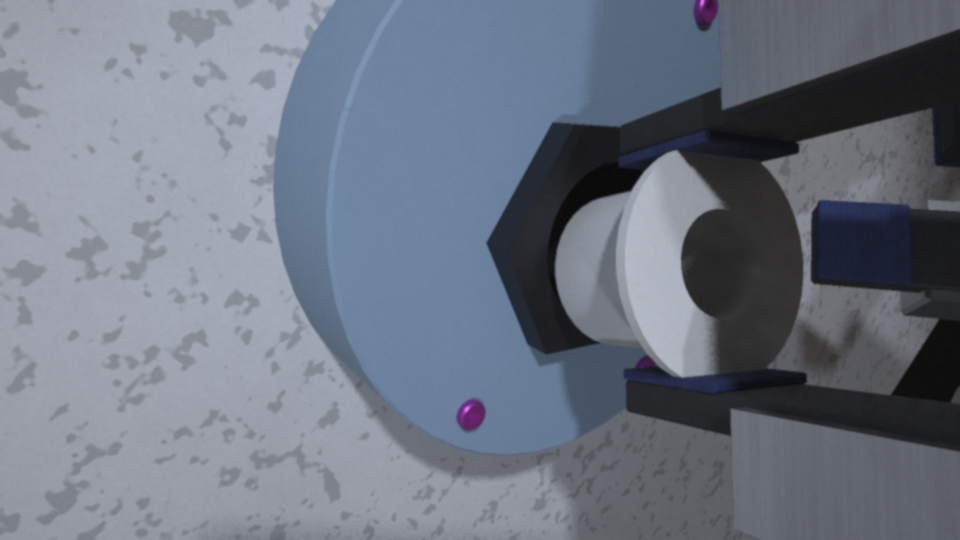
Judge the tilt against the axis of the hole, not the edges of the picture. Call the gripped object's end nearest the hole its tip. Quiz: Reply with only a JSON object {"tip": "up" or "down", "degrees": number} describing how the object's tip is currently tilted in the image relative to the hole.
{"tip": "down", "degrees": 15.2}
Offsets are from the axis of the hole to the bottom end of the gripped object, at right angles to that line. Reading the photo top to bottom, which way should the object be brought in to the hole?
Toward the top
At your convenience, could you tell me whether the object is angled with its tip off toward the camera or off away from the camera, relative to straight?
Away
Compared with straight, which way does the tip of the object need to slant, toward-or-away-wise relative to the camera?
Toward the camera
